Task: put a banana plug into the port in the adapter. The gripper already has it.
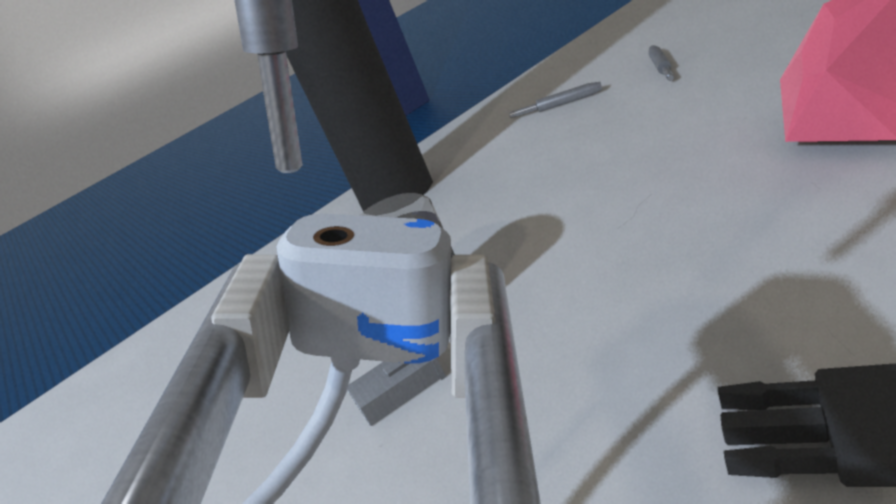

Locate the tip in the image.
(289,169)
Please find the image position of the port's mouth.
(333,235)
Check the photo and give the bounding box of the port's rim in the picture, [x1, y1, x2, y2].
[319, 229, 347, 242]
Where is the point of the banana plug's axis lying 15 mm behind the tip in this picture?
(274,70)
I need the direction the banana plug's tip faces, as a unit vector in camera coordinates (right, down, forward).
[0.04, 0.89, 0.45]
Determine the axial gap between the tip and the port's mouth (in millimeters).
11.1
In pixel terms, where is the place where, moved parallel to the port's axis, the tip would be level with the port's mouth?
(298,233)
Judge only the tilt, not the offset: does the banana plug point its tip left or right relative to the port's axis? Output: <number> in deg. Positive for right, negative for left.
1
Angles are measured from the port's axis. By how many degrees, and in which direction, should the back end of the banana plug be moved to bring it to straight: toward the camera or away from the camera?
3°, toward the camera
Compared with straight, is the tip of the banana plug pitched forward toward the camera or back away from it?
The tip is pitched forward toward the camera.
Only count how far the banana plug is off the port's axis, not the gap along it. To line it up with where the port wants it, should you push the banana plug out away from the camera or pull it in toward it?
Pull in
